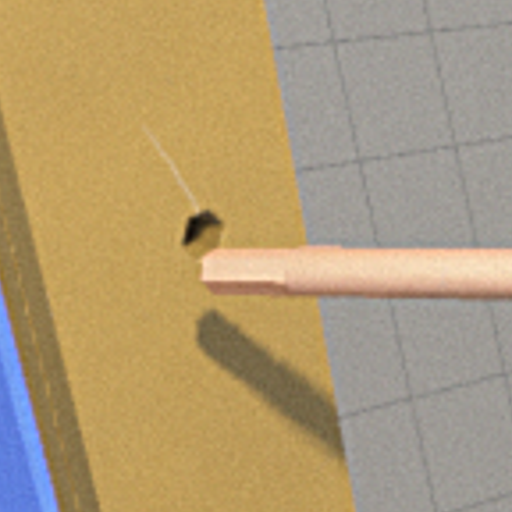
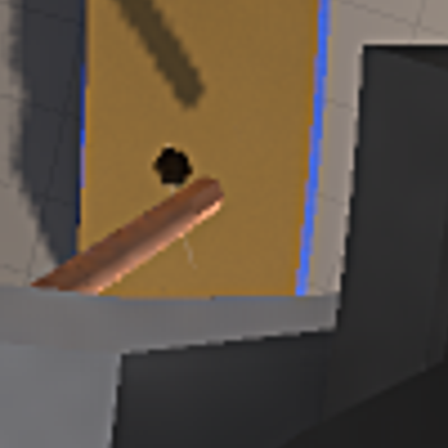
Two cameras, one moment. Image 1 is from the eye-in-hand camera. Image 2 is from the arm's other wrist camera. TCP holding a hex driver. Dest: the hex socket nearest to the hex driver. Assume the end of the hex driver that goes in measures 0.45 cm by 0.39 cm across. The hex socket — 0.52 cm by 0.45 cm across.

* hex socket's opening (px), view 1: [204, 235]
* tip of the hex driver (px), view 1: [213, 271]
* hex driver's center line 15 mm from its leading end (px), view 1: [343, 272]
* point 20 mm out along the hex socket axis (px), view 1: [326, 277]
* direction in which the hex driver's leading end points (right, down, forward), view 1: [-0.86, -0.02, 0.50]
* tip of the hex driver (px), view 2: [209, 192]
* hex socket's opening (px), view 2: [172, 166]
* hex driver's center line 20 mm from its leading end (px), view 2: [143, 236]
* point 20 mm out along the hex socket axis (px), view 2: [160, 203]
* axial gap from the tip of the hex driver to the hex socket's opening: 9.6 mm
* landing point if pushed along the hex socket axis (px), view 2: [213, 175]
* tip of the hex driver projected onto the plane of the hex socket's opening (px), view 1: [158, 251]
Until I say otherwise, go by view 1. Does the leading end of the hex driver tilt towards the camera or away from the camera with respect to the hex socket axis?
towards
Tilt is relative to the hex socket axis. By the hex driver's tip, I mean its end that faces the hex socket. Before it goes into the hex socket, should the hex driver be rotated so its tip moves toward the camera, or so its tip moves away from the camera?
It should be rotated so its tip moves away from the camera.
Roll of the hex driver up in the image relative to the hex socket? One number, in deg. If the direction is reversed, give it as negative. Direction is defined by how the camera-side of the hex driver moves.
0
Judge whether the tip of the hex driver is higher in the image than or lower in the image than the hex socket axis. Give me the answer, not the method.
lower
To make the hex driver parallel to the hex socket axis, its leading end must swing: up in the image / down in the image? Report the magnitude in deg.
15 degrees up
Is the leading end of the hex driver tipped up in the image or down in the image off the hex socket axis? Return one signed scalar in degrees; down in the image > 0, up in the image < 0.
+15
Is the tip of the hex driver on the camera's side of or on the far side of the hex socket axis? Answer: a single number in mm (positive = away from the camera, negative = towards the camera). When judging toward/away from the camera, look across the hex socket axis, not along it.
-4.7
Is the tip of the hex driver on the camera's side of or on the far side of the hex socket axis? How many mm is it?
4.7 mm to the camera's side
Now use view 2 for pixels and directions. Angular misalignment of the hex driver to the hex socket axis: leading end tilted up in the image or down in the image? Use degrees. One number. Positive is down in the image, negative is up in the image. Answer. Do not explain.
-8
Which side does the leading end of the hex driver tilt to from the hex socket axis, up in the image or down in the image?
up
